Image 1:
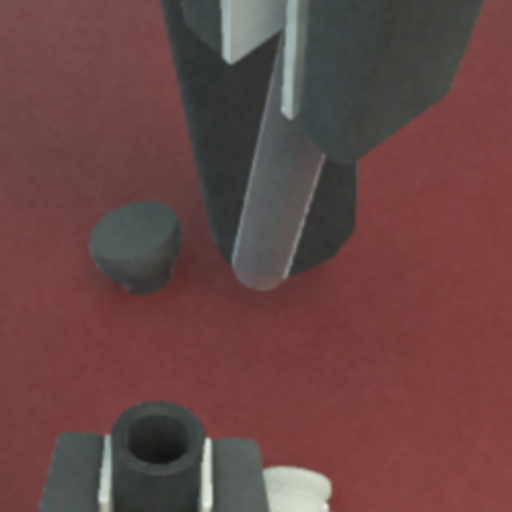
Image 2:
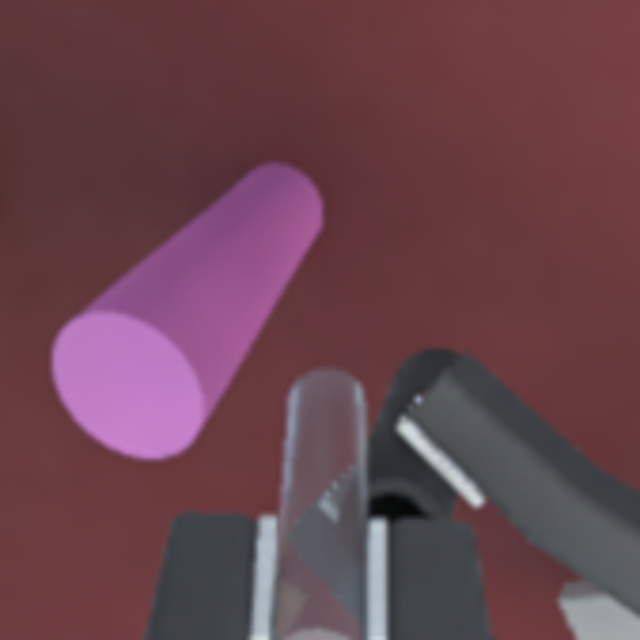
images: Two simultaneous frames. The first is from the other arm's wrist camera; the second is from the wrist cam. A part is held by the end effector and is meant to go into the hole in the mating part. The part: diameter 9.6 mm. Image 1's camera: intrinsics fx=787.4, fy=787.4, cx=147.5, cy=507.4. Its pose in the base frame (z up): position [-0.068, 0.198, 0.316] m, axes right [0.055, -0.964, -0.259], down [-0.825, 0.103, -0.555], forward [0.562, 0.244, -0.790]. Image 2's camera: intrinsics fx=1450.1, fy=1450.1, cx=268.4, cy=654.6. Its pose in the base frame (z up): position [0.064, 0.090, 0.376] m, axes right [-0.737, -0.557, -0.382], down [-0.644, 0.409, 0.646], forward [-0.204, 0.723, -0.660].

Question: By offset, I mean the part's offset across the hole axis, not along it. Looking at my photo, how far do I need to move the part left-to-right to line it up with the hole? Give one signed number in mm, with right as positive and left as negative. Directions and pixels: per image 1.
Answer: -14 mm
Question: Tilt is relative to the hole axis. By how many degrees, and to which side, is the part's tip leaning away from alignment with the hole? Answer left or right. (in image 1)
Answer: 3 degrees, left
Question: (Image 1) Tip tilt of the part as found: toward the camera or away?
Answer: As found, the tip is tilted 10° away from the camera.
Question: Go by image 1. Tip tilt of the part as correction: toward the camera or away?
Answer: As correction, the tip should be tilted 10° toward the camera.
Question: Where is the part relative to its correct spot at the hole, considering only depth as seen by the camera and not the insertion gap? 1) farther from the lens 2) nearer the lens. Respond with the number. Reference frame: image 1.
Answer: 1
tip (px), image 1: (259, 269)
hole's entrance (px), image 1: (158, 435)
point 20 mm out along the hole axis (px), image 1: (161, 350)
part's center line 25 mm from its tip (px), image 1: (291, 149)
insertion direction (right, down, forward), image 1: [-0.01, 0.56, 0.83]
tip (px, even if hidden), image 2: (327, 399)
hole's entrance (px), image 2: (390, 530)
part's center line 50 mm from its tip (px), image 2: (319, 619)
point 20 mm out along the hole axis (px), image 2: (369, 594)
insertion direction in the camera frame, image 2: [0.22, -0.51, 0.83]
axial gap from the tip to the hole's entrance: 18 mm
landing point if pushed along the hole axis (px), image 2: (350, 353)
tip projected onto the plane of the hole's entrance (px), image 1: (247, 345)
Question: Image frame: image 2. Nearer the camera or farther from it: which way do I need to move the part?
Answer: Farther from it.
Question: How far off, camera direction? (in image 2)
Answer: 23 mm too close to the camera.
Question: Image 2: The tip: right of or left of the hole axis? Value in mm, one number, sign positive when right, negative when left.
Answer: -15
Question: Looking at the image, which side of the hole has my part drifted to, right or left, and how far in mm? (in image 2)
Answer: Left, 15 mm
